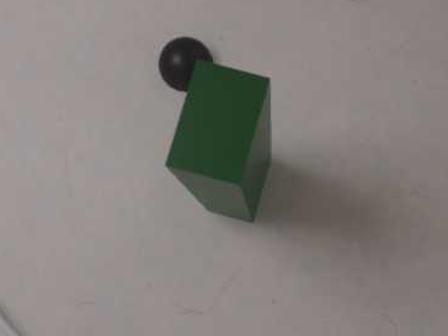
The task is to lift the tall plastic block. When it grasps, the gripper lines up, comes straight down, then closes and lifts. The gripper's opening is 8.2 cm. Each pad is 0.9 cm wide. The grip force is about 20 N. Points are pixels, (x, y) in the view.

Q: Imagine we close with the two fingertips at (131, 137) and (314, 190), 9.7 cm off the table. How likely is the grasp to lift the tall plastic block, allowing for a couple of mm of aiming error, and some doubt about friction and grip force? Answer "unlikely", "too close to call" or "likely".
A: likely
